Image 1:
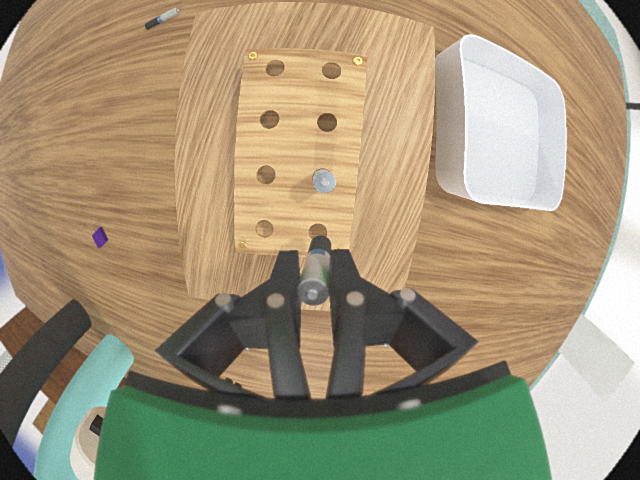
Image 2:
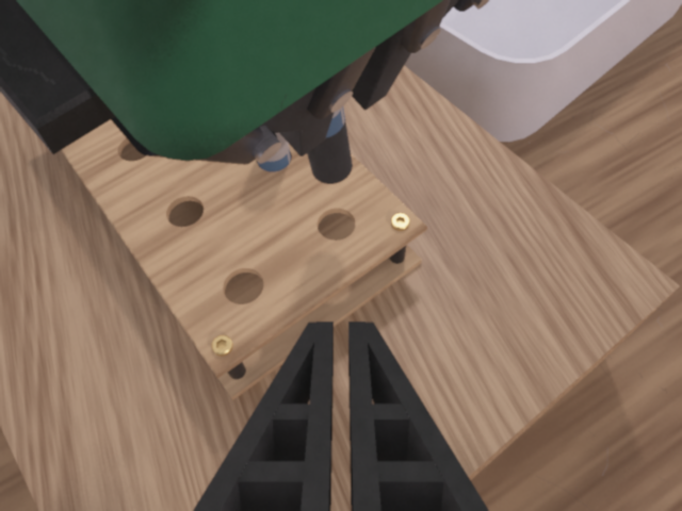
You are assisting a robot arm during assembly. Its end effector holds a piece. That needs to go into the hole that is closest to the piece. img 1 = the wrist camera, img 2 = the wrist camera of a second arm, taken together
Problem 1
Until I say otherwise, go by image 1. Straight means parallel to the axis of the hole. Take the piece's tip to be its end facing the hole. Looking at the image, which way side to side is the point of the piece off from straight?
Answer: Right
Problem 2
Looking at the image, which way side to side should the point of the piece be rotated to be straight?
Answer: Left
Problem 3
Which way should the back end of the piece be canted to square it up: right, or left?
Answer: It should be canted right.
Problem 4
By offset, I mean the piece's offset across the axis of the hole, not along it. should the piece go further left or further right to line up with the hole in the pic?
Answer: further left
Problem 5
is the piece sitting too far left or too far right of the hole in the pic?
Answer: too far right
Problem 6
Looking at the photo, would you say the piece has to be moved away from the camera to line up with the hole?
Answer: Yes
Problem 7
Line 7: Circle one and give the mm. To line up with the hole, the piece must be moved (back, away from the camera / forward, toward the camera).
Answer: Back, away from the camera, 1 mm
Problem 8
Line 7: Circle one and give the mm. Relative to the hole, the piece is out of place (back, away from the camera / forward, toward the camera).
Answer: Forward, toward the camera, 1 mm
